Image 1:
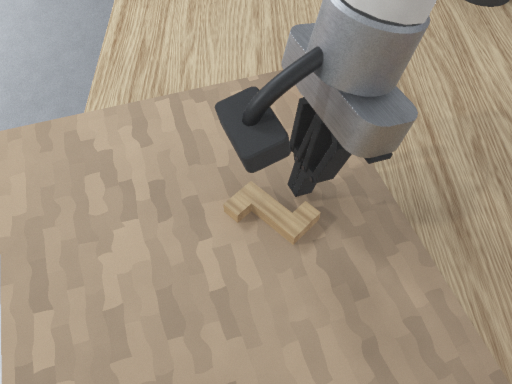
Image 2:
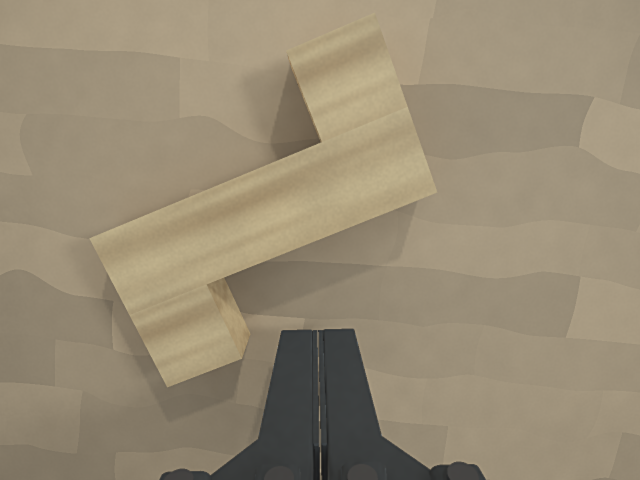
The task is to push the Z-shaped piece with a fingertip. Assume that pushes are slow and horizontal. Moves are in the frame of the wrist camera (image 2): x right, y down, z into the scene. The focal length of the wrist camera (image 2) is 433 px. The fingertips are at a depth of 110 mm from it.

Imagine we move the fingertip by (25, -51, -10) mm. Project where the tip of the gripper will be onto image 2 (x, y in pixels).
(425, 153)

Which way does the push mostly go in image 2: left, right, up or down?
up

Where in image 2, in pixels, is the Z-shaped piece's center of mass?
(265, 211)

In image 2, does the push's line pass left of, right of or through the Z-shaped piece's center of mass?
Right of it

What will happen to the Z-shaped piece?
It slides, and turns counterclockwise by about 20° (seen from above).
